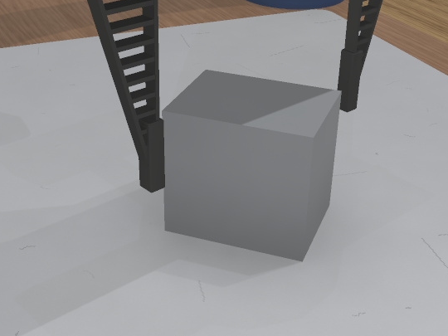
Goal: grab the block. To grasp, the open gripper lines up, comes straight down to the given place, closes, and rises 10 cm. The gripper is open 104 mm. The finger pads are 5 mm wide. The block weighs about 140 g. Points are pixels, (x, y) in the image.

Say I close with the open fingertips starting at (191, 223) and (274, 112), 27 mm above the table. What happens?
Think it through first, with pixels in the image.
Way in: clear.
The fingers overlap it by 29 mm from their tips.
Width at the pads: 46 mm
Once gripped, the pads press on it head-on.
Weight: about 140 g
Center of mass: (252, 161), 6 mm horizontally from the middle of where it's gripped
The pads can hold that.
Answer: It's held firmly, and lifts cleanly.
